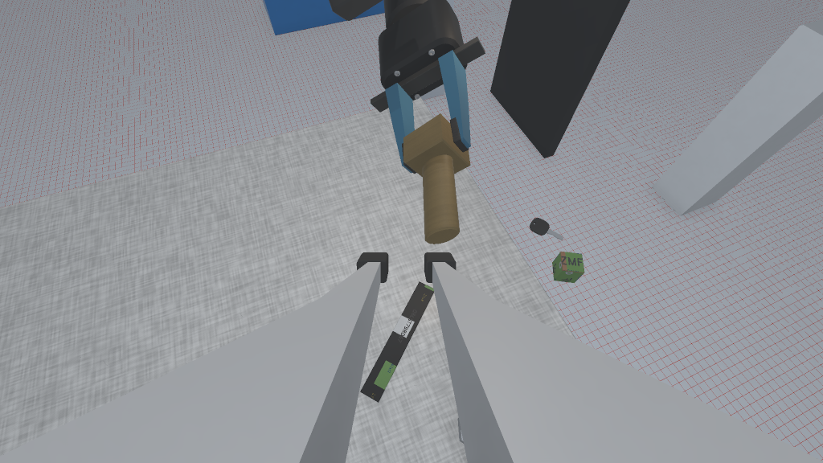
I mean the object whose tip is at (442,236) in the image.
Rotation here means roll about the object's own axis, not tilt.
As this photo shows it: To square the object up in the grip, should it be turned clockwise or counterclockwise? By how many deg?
7.3° clockwise
